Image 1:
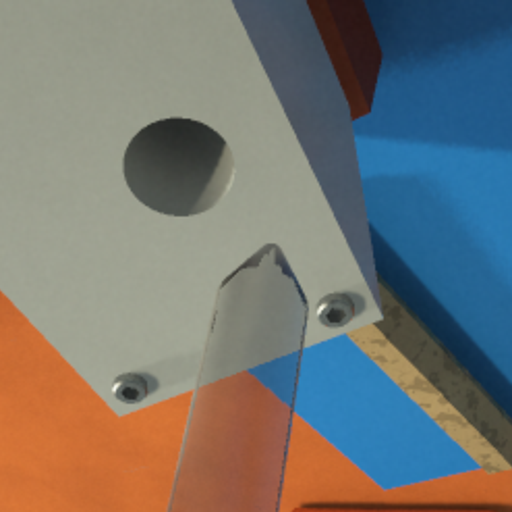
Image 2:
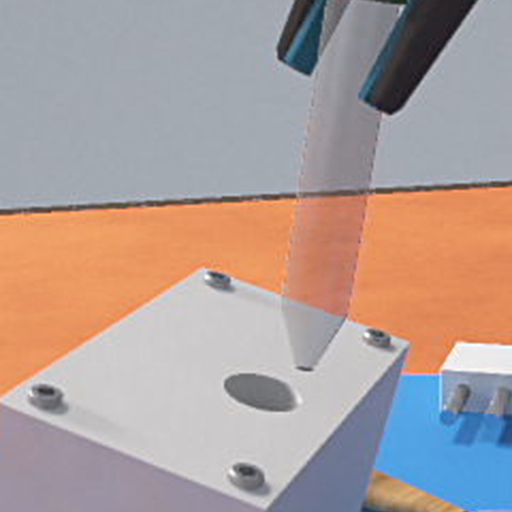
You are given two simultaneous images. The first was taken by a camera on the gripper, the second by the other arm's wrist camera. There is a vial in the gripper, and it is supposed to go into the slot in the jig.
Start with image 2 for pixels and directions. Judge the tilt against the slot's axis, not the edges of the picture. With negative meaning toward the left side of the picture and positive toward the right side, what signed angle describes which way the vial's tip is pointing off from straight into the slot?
+5°

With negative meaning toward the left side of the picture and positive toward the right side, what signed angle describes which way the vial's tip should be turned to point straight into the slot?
-5°

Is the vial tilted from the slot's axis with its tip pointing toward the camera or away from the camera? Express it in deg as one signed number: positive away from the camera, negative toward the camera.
-10

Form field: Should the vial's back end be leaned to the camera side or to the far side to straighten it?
The back end should be leaned 10° to the camera side.

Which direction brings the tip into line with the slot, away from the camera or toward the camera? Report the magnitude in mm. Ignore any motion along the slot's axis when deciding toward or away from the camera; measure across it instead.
Away, 9.7 mm

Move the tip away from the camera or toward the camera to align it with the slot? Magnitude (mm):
Away, 9.7 mm

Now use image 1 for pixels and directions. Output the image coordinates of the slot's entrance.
(179, 169)

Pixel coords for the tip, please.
(271, 253)

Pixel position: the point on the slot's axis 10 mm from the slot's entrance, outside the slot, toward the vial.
(181, 227)

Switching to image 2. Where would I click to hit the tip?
(304, 369)

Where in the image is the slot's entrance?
(262, 392)

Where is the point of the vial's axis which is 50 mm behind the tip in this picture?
(355, 50)

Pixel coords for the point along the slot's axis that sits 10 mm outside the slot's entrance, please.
(275, 339)

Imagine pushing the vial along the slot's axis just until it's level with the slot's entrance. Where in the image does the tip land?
(289, 425)

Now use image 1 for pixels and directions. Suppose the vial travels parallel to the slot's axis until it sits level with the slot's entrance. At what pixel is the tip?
(266, 194)

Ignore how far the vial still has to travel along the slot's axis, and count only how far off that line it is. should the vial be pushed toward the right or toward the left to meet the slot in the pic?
toward the left

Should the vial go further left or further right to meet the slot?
left

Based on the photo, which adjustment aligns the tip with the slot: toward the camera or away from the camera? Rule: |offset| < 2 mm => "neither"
Toward
